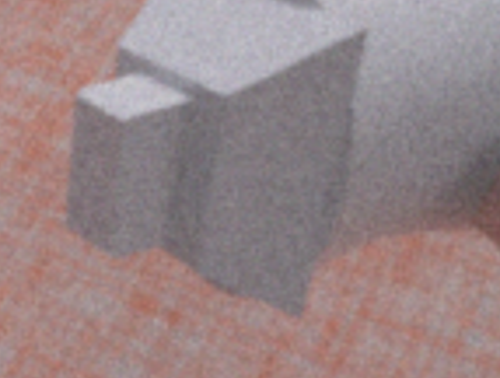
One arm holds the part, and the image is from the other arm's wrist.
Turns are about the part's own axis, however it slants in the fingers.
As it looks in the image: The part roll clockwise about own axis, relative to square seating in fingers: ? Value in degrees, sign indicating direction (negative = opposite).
-18

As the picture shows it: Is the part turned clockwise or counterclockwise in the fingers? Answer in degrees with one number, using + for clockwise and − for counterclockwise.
-18
